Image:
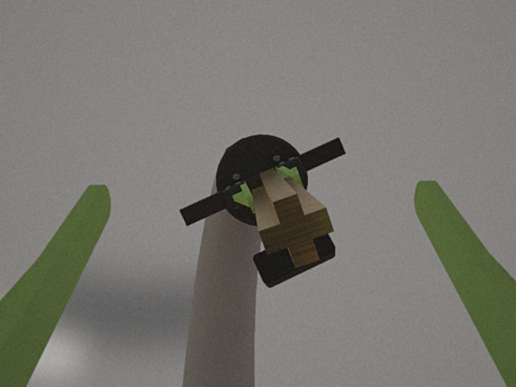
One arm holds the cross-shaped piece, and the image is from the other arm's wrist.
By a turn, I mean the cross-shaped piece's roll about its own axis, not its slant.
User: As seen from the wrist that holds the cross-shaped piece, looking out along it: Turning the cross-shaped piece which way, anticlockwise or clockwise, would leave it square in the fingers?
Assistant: clockwise

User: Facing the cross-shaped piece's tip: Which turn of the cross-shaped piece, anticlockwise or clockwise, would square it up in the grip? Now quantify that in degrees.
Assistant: anticlockwise, 4.9°

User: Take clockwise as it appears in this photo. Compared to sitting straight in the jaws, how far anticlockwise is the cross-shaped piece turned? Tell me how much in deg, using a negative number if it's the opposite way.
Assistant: -4.9

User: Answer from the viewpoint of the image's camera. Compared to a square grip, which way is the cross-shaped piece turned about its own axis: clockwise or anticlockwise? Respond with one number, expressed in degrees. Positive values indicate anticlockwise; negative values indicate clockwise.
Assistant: -4.9

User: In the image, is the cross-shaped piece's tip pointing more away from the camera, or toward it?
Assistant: toward
